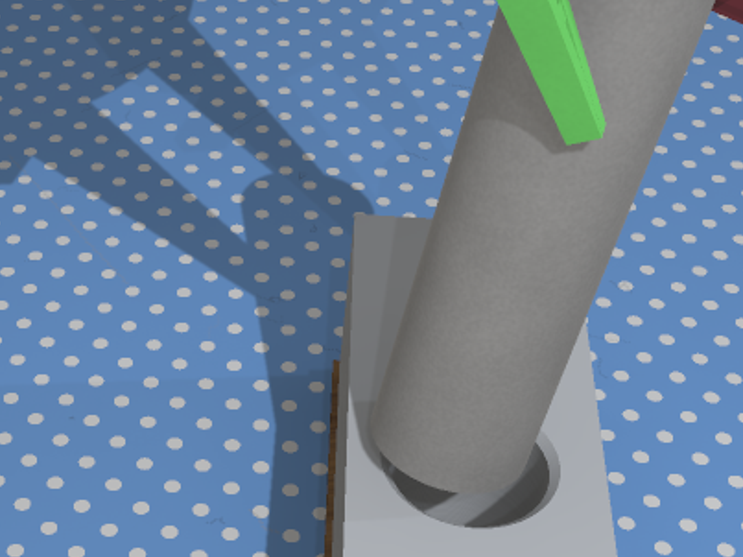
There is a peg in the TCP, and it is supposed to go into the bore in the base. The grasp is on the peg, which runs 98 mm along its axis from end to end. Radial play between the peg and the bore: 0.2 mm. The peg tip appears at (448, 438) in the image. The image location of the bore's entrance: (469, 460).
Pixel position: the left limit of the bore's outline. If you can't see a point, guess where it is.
(390, 444)
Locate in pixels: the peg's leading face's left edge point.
(371, 416)
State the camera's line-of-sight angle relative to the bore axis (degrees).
43.6°
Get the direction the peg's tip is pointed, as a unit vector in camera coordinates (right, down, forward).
[-0.14, 0.76, 0.63]
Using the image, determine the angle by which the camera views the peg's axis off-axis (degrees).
51.7°
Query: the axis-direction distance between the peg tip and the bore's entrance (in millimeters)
3.9 mm
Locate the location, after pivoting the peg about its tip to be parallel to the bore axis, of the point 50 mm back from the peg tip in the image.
(487, 219)
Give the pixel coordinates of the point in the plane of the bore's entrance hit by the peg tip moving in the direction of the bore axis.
(445, 452)
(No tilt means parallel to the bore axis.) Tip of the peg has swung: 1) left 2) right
1
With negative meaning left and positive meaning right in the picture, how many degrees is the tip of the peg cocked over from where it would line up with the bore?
-7.2°
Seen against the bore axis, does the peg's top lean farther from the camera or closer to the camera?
farther
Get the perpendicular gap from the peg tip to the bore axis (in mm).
4.5 mm
